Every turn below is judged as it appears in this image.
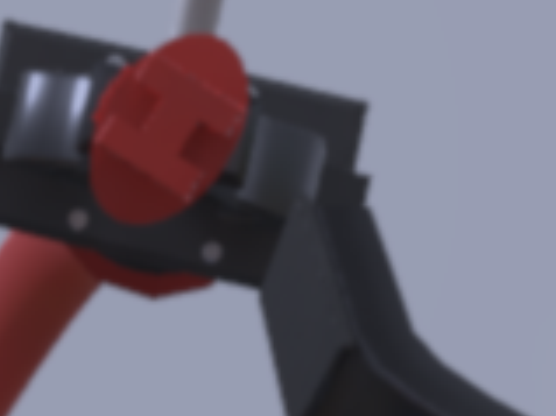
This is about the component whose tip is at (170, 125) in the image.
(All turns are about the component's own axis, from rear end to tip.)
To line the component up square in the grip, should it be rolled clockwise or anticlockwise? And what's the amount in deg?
anticlockwise, 20 deg
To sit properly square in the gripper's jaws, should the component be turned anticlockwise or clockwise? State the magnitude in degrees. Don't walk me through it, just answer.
anticlockwise, 20 deg
